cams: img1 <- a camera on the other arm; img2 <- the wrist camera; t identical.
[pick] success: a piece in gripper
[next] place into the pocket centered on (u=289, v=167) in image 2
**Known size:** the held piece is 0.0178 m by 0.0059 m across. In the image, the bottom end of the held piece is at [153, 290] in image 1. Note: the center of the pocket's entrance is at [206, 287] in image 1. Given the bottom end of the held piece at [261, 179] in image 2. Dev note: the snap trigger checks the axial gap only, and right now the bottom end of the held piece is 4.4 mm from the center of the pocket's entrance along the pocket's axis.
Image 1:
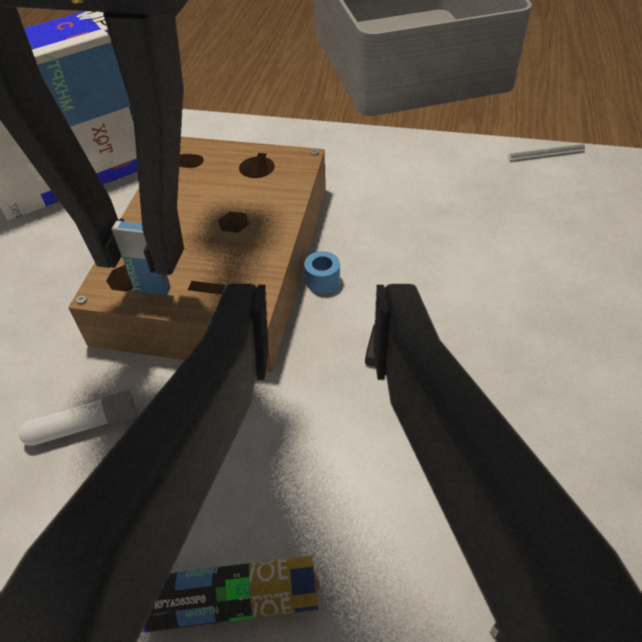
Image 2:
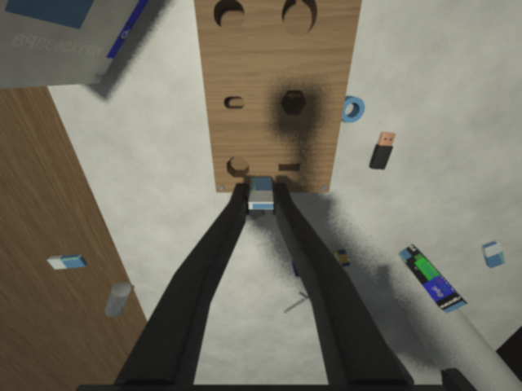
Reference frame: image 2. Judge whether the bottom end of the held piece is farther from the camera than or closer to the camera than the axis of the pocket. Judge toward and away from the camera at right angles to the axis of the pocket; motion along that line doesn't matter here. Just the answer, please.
Farther
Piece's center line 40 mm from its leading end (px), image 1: [133, 232]
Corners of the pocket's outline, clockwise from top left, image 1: [191, 280], [225, 284], [221, 294], [187, 290]
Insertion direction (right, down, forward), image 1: [0.03, 0.65, 0.76]
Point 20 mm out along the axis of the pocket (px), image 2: [292, 176]
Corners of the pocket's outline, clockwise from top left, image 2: [278, 163], [300, 163], [299, 171], [278, 171]
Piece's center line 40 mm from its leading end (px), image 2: [261, 203]
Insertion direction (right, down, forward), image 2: [0.00, -0.49, 0.87]
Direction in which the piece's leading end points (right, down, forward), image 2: [0.00, -0.49, 0.87]
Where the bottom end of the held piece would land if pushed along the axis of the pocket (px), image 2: [261, 177]
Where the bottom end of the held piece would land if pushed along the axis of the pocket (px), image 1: [155, 295]
